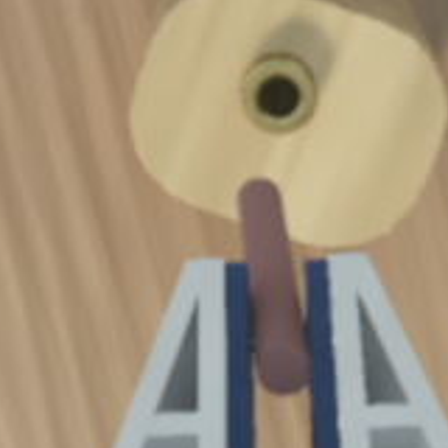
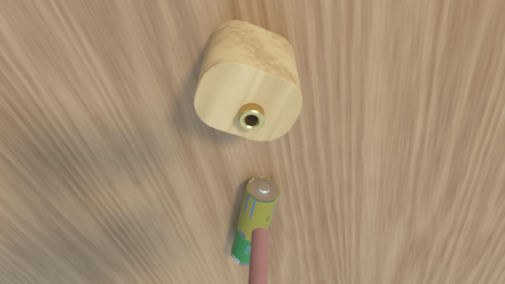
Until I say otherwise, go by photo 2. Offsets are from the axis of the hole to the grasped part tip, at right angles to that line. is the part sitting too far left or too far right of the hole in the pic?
too far right
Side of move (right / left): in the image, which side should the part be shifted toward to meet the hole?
Left
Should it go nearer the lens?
Yes
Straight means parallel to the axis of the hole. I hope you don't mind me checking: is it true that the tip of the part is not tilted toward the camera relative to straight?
Yes
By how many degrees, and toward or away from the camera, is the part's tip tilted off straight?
5 degrees, away from the camera.
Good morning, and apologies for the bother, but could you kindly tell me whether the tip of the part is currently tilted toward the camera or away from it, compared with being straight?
Away
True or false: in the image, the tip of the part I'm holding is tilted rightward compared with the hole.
True
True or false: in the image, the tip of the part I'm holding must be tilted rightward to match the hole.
False
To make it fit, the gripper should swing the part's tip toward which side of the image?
Left
